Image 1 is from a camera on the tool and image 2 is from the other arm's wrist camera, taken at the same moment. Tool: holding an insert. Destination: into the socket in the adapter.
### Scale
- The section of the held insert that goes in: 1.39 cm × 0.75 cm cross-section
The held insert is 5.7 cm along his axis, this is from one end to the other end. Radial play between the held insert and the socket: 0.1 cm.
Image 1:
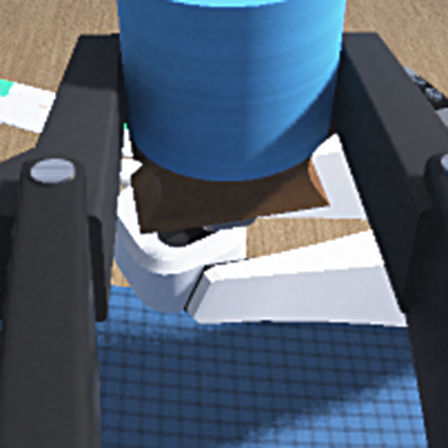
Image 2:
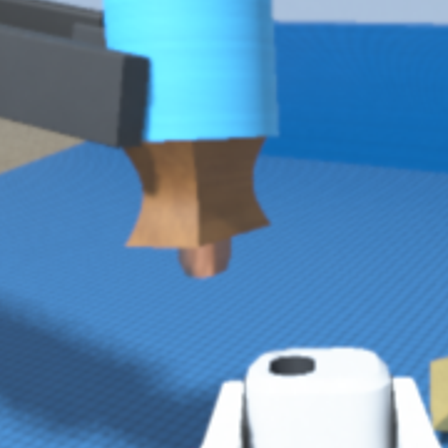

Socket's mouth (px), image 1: x=191, y=225
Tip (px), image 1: x=227, y=217
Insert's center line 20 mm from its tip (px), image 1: x=229, y=139
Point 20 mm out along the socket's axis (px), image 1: x=189, y=158
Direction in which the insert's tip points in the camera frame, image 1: [0.07, 0.75, 0.65]
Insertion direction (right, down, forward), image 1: [0.07, 0.76, 0.64]
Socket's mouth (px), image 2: x=292, y=365
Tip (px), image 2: x=206, y=272
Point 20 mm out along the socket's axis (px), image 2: x=289, y=265
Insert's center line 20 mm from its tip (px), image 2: x=200, y=168
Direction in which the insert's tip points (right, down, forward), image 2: [0.04, 0.97, 0.22]
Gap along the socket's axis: 18.7 mm
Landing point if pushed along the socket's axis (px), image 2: x=211, y=365
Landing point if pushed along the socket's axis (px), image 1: x=226, y=278

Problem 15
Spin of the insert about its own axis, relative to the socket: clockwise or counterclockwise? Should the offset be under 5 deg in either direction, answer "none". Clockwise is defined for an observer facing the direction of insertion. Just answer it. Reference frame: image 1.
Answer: Clockwise

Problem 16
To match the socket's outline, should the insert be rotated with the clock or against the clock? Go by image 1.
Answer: against

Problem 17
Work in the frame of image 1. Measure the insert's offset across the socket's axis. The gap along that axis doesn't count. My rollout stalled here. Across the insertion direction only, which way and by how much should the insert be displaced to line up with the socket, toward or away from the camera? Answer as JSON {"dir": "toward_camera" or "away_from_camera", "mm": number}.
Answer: {"dir": "away_from_camera", "mm": 14.4}

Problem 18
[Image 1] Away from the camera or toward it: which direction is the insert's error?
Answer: Toward the camera.

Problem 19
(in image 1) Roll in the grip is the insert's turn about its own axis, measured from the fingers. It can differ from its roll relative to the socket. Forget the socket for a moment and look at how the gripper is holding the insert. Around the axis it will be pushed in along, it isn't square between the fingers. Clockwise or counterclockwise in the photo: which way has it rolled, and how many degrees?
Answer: counterclockwise, 9 degrees

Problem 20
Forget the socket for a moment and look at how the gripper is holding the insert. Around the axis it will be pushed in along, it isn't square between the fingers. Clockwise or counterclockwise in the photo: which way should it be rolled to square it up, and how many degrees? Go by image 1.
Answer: clockwise, 9 degrees

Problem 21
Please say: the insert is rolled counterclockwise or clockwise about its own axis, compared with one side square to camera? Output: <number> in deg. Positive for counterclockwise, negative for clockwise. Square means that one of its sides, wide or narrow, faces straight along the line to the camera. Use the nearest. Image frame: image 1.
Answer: +13

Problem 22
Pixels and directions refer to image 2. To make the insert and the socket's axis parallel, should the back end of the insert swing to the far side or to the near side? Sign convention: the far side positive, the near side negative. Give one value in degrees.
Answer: 0
